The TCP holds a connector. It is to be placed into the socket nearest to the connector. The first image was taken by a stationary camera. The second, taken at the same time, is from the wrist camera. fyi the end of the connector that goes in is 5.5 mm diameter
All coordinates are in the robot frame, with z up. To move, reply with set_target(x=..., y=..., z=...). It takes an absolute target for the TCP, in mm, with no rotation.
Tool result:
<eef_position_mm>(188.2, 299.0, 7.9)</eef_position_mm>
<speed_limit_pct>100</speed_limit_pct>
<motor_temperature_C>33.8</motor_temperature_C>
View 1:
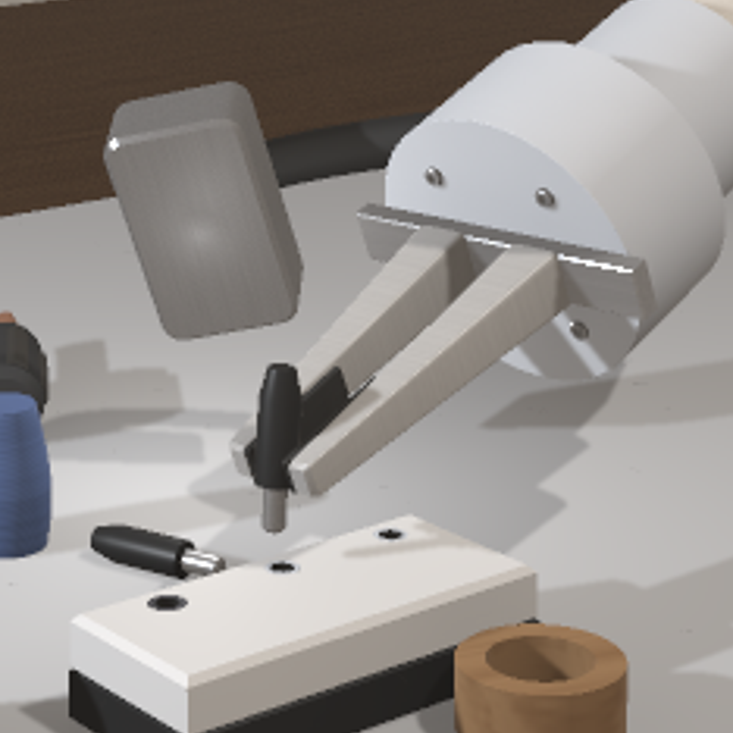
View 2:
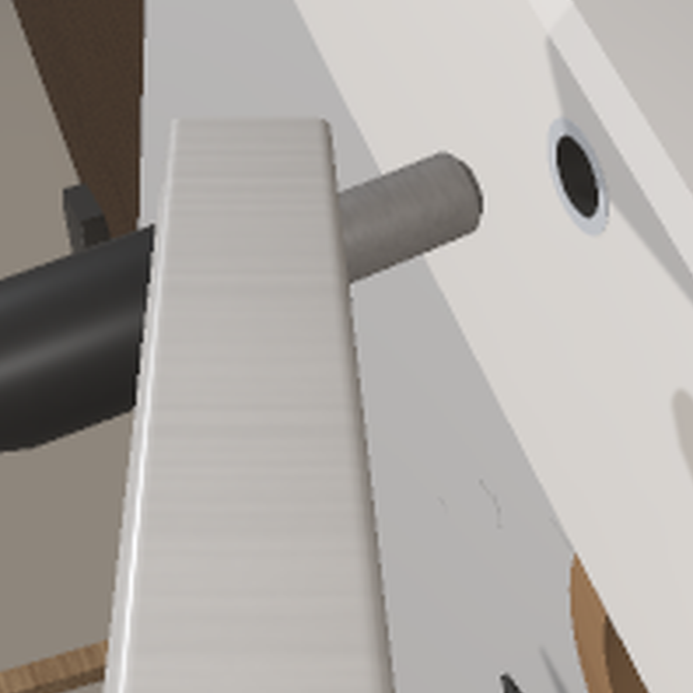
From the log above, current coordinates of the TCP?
(188.2, 299.0, 7.9)
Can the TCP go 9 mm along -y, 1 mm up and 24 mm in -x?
set_target(x=164.2, y=290.0, z=8.9)
